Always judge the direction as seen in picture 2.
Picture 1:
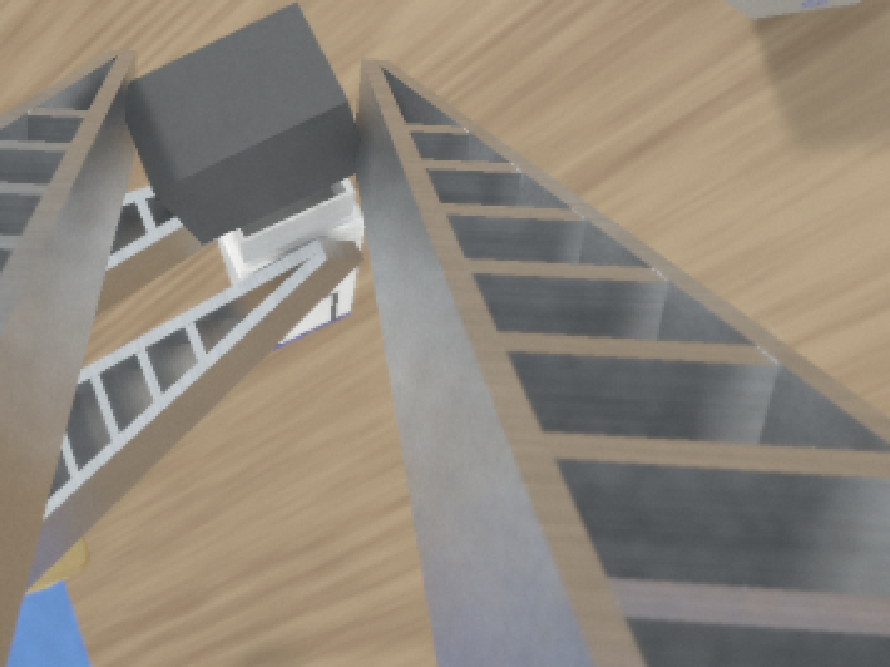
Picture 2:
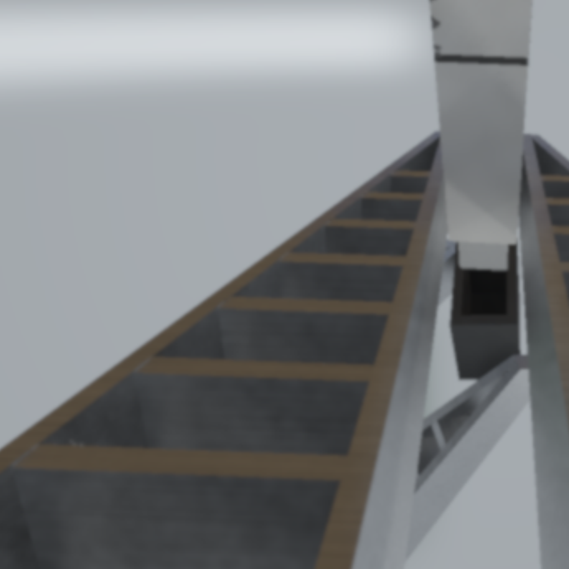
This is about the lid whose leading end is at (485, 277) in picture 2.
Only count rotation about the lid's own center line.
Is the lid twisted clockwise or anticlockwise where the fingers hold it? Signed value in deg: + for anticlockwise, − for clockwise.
-24.8
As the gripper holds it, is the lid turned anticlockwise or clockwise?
Clockwise
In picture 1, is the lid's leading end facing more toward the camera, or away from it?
Away
